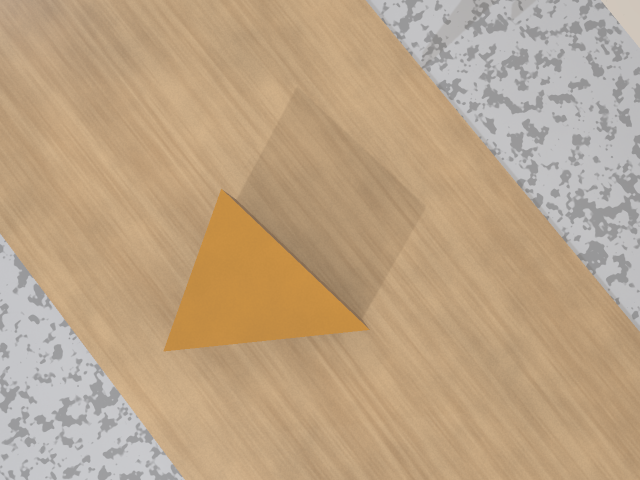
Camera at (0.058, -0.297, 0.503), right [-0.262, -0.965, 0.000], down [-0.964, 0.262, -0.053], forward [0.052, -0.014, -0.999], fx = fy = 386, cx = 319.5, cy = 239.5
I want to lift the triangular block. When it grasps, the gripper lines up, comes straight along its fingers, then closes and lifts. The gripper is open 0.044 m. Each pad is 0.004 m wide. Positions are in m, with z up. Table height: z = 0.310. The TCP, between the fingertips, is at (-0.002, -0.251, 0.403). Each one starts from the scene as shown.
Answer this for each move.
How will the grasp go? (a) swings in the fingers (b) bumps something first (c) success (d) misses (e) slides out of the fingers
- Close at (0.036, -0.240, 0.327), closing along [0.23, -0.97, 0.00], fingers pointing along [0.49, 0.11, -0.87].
b
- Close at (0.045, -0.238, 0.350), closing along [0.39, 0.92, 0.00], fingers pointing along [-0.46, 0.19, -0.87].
d
